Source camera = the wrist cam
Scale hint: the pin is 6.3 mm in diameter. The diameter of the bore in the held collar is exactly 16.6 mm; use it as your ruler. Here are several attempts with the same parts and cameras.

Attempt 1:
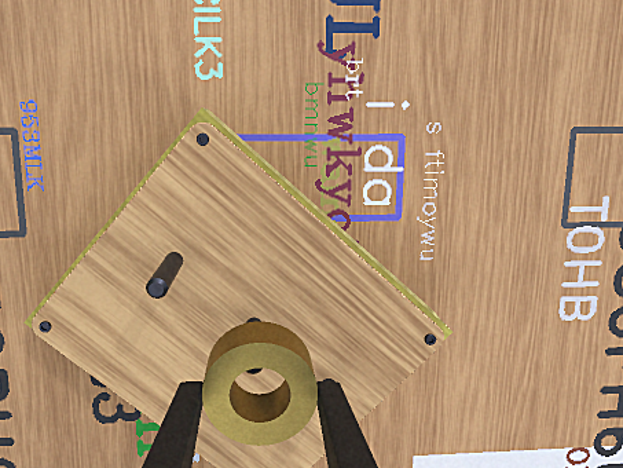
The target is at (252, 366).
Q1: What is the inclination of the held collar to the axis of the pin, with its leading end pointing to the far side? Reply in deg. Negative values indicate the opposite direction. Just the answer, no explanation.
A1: 0
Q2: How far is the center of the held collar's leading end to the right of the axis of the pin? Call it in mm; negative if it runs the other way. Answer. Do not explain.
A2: +2.0
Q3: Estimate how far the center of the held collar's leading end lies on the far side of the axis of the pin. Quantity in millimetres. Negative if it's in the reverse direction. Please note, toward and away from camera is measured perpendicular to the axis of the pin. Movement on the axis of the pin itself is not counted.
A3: 0.0
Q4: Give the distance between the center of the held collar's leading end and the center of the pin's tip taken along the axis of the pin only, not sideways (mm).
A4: 1.5

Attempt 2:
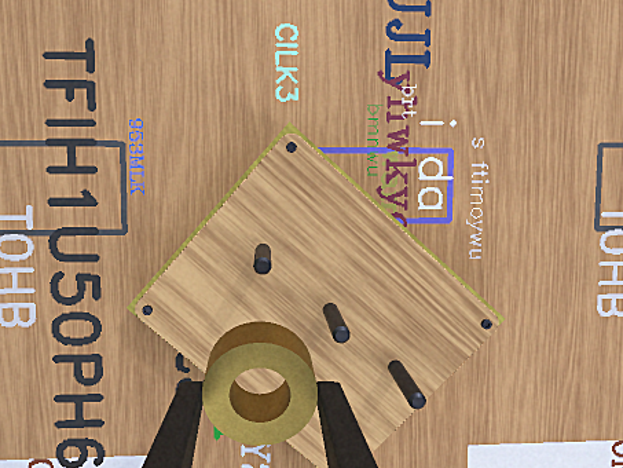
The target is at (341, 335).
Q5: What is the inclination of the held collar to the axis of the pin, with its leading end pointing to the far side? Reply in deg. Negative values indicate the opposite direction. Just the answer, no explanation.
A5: -5
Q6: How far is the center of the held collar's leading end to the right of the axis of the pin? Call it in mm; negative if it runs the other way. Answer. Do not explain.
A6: -27.9
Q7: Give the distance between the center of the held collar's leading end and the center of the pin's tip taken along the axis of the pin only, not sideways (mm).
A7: 23.2

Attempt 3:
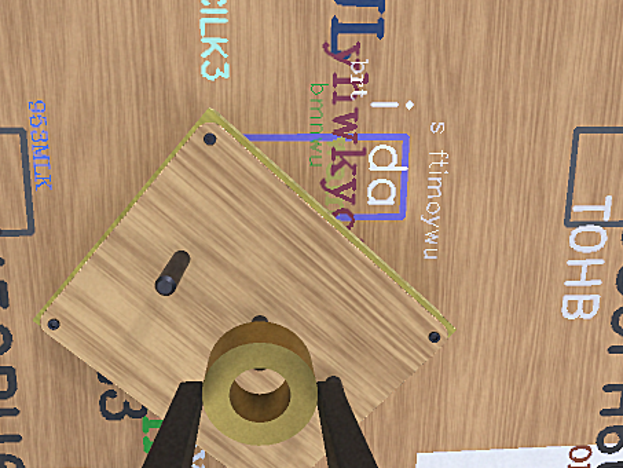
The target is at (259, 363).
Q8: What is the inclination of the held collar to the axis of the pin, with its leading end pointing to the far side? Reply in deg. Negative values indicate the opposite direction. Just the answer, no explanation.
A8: 0
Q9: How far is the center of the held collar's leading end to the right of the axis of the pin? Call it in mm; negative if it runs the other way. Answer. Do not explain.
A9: 0.0
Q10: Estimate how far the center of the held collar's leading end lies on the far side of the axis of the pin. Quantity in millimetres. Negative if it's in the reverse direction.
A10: 0.0
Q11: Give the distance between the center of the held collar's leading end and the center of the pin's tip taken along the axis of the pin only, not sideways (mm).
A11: 3.2

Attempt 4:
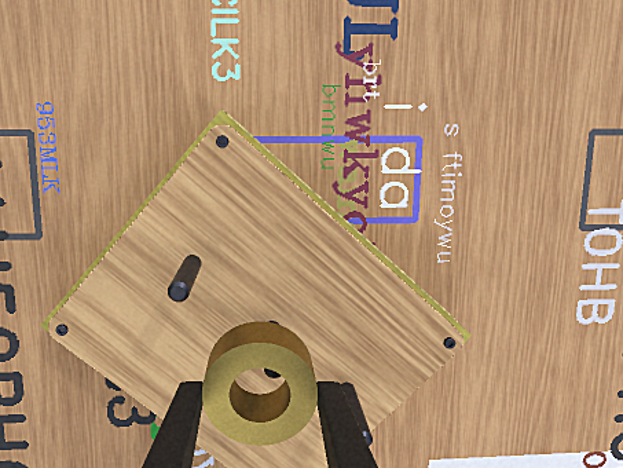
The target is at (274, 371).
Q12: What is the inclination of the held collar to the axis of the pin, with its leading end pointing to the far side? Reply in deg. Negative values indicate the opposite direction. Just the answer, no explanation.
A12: 0
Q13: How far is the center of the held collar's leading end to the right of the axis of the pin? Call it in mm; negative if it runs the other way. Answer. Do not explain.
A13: -4.3
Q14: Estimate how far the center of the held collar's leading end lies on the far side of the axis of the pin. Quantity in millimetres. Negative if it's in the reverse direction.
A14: -0.8
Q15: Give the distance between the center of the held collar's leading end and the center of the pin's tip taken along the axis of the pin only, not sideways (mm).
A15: 0.2

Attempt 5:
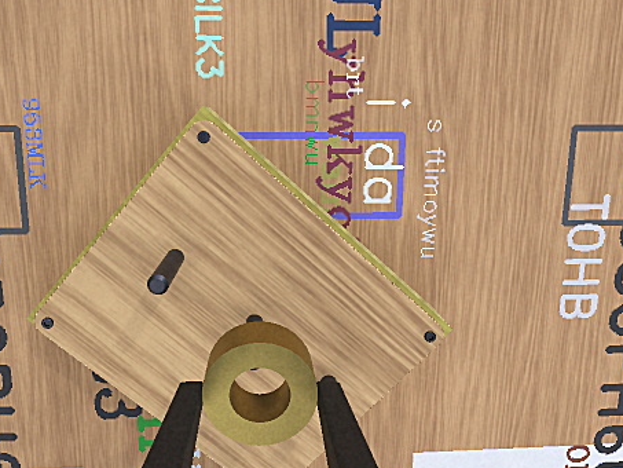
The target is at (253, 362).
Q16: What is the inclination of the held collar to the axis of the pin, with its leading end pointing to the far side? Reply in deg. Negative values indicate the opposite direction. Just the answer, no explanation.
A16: 0
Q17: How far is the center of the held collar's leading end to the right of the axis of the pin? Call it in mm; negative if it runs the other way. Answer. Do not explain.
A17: +2.1
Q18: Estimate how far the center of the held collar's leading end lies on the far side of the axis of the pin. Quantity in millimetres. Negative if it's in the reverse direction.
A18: +0.5
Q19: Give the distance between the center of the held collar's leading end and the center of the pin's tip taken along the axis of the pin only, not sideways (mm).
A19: 2.6

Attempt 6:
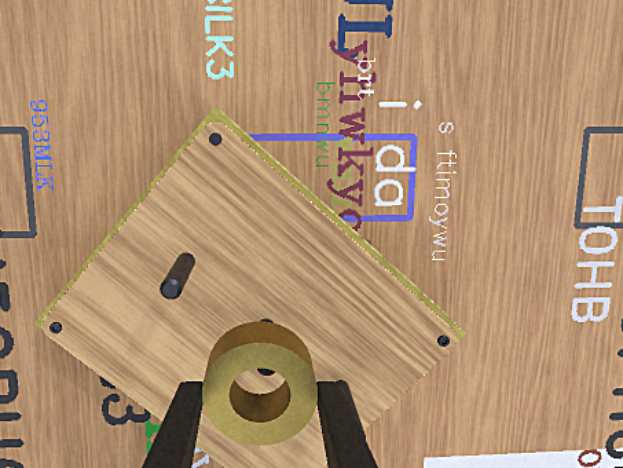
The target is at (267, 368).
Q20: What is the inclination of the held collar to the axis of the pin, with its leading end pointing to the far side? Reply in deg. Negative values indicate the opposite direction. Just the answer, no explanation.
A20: 0
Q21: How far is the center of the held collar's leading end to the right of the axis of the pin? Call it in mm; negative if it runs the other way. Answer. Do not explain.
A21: -2.2
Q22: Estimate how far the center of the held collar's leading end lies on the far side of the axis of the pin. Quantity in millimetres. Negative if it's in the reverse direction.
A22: +0.1
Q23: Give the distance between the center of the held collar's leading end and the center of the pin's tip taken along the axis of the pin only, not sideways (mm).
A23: 0.3

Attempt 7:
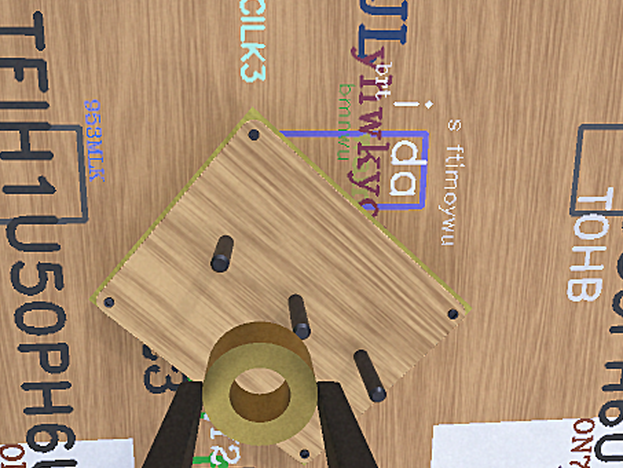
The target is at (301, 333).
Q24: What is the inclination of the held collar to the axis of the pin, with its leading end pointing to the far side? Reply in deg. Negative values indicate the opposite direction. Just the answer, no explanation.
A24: 0
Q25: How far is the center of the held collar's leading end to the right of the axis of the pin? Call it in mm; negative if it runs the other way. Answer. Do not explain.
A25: -14.5
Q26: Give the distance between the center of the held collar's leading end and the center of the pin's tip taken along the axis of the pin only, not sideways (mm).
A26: 20.7
